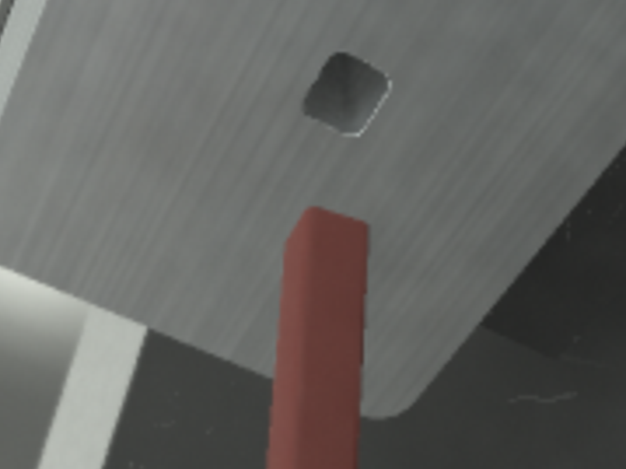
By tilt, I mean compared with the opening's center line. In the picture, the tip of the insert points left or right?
right
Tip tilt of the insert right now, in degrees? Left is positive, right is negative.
-10°
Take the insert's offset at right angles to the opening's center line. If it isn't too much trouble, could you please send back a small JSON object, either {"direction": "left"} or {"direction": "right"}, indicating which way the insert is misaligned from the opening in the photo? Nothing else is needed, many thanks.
{"direction": "left"}
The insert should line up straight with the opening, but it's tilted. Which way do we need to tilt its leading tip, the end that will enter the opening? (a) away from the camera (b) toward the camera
a
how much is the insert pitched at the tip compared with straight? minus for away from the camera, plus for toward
+16°
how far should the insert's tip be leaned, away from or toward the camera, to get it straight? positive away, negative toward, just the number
+16°
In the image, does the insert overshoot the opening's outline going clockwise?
No.
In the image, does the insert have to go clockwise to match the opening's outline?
Yes.
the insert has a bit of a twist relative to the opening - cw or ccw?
ccw
